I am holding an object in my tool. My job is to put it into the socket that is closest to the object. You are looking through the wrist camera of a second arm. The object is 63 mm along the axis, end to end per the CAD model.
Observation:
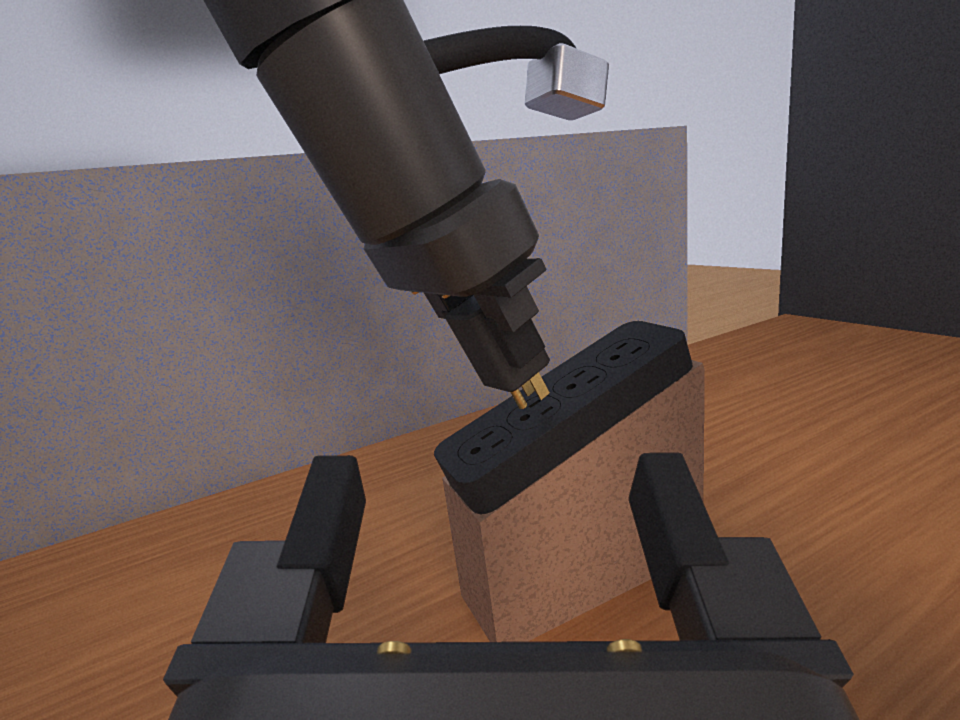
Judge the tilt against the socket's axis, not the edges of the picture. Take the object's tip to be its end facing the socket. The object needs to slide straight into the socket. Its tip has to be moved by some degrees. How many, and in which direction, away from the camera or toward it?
4 degrees, away from the camera.
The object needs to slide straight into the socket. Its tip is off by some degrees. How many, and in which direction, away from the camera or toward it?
4 degrees, toward the camera.
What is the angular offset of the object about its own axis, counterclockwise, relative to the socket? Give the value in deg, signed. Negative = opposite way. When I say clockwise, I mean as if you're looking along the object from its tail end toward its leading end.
+6
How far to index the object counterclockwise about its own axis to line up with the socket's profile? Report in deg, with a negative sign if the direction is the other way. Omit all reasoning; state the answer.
-6
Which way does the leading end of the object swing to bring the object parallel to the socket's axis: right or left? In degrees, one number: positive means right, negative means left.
-5
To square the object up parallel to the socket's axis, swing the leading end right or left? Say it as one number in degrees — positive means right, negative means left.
-5
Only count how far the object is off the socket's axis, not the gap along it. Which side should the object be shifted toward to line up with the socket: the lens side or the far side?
the far side
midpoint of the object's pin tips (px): (531, 400)
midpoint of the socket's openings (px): (533, 411)
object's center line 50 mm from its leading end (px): (488, 322)
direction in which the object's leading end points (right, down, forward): [0.47, 0.82, 0.33]
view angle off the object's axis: 64 degrees
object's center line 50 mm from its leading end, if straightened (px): (497, 320)
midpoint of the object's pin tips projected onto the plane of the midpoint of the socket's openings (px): (536, 412)
